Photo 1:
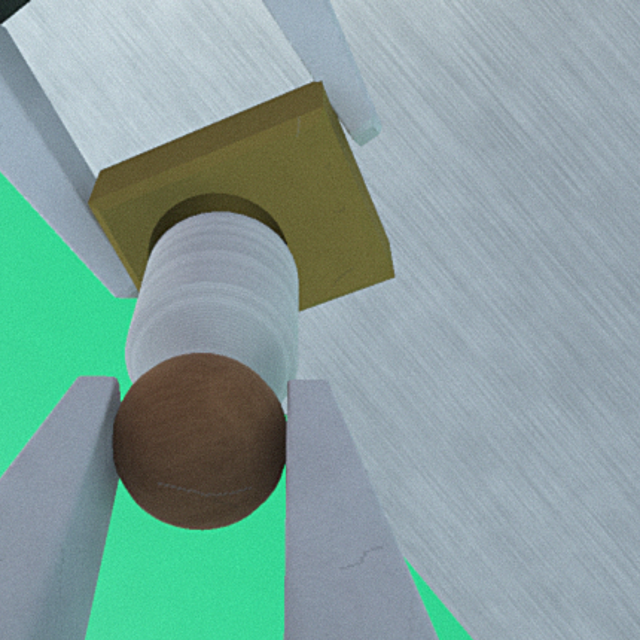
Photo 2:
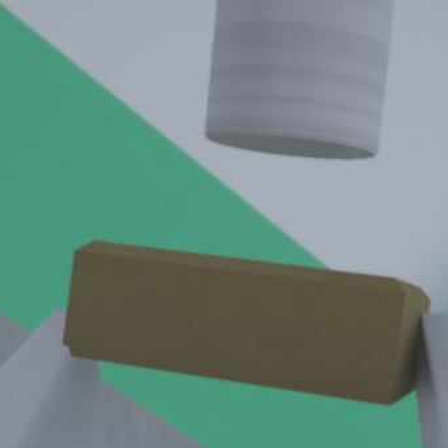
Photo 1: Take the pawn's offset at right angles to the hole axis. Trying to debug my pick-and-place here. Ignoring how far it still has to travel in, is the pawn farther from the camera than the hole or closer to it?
Closer
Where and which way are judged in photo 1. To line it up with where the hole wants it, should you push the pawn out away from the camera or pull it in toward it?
Push out
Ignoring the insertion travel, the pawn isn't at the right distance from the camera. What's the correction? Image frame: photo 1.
Move it farther from the camera.
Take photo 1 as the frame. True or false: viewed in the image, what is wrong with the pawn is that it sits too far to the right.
True
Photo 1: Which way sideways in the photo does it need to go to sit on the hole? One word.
left
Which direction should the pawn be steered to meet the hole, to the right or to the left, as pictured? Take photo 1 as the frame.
It should be steered to the left.
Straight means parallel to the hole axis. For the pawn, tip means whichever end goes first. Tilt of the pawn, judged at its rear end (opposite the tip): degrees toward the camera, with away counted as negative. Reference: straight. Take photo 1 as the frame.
3°
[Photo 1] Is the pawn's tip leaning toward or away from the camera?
It's leaning away from the camera.
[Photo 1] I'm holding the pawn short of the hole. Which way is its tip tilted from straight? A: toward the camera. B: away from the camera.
B
